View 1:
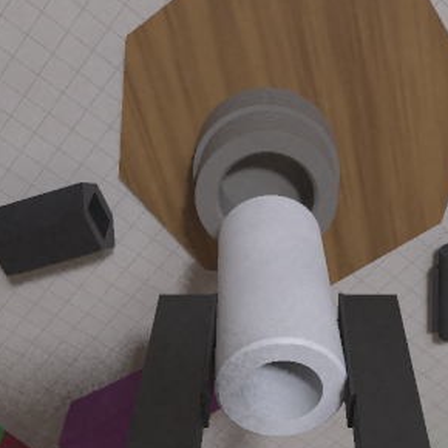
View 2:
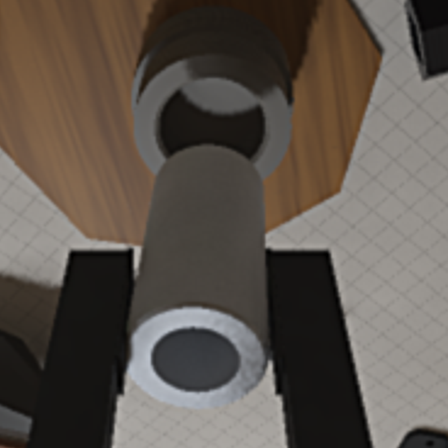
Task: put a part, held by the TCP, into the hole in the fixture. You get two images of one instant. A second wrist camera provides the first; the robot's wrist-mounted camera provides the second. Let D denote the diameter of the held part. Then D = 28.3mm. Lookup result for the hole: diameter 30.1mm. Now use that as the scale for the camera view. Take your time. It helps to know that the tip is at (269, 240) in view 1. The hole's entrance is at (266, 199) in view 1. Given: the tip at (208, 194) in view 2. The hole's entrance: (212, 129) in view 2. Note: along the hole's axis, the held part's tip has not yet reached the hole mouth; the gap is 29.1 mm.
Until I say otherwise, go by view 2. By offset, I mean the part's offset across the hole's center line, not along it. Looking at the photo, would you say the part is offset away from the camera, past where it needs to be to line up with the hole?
Yes
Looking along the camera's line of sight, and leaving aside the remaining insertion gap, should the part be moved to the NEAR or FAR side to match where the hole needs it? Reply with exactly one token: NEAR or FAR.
NEAR
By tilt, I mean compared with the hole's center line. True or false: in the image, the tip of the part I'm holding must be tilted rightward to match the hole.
False
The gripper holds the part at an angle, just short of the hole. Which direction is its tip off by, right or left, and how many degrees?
Right, 2.1 degrees
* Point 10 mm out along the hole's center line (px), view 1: (266, 215)
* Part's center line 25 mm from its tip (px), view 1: (274, 293)
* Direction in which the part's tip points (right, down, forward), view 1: [-0.05, -0.58, 0.81]
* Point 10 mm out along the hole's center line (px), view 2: (212, 147)
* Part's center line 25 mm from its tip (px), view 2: (203, 252)
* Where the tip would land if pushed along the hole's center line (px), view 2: (209, 139)
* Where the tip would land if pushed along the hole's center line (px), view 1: (269, 190)
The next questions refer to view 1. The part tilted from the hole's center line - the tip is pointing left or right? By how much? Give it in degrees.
2.1 degrees left
